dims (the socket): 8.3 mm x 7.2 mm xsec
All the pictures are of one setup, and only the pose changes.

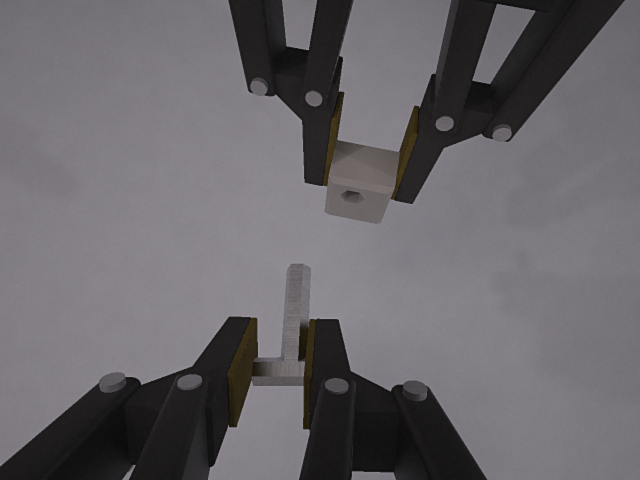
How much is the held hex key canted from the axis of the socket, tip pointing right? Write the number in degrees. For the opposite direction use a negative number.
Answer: -10
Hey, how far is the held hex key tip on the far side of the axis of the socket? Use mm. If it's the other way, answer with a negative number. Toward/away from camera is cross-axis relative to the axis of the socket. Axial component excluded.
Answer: 1.1
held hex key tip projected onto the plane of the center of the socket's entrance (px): (317,191)
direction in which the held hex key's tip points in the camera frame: [0.03, -0.88, 0.48]

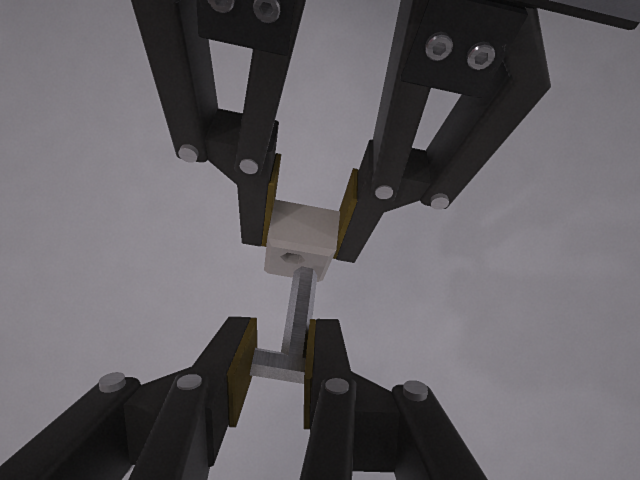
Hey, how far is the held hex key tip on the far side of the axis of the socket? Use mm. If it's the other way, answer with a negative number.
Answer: 0.1
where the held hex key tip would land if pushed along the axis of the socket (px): (307,261)
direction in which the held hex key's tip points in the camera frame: [0.09, -0.78, 0.62]

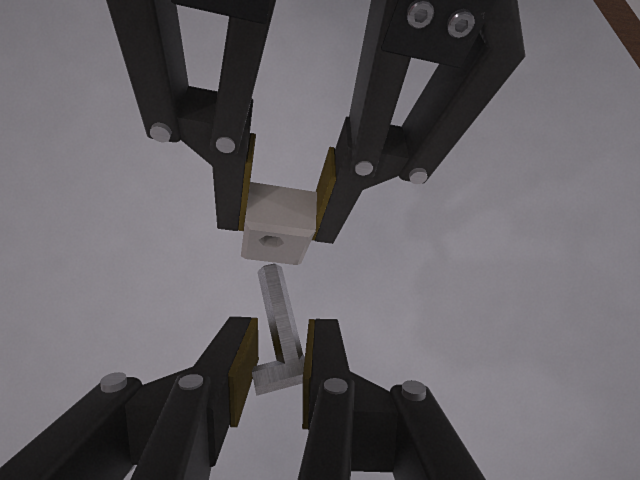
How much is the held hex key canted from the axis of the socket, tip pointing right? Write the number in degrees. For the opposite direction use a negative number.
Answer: -17
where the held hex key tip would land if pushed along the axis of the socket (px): (271,241)
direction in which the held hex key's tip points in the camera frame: [-0.26, -0.88, 0.40]

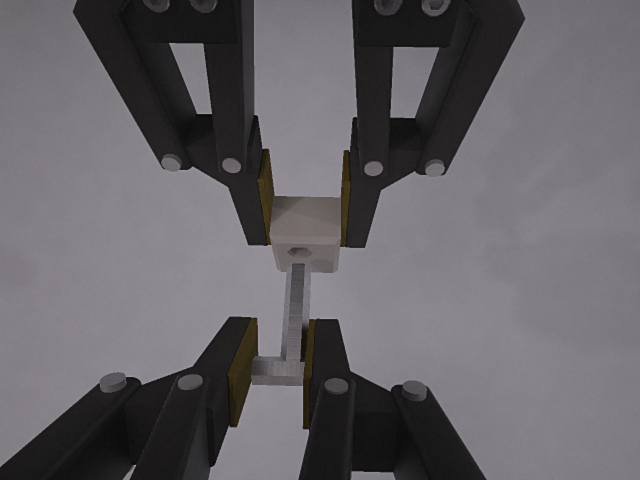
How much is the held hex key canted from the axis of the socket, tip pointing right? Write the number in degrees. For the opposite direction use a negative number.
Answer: 0
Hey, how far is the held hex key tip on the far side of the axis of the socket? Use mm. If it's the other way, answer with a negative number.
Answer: 0.0
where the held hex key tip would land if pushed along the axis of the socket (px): (299,252)
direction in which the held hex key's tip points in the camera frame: [0.03, -0.88, 0.48]

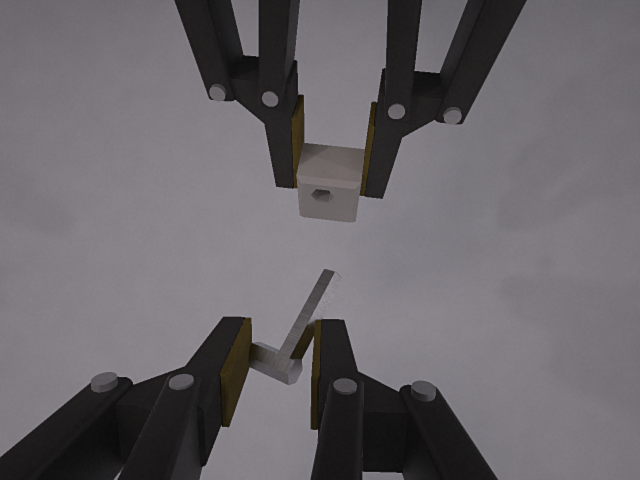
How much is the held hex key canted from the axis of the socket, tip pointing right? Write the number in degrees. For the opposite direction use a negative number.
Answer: 19
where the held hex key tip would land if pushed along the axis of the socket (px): (343,198)
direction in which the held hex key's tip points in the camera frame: [0.44, -0.77, 0.46]

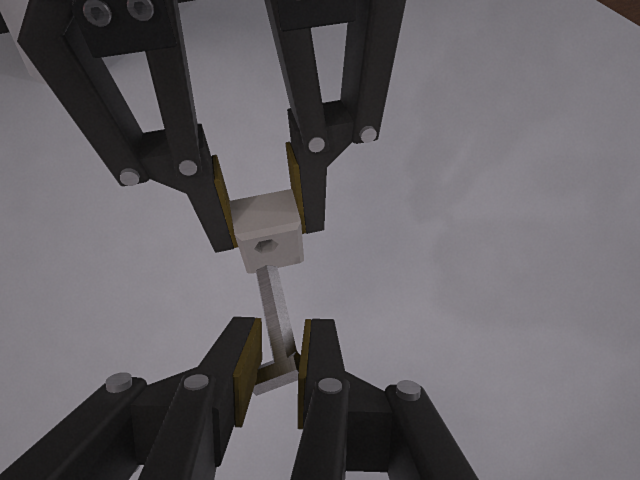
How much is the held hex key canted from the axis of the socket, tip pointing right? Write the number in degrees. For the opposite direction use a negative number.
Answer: -1
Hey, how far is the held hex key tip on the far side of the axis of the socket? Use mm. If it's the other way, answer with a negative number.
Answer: -3.3
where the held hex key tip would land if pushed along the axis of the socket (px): (260,241)
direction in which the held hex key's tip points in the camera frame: [-0.25, -0.83, 0.50]
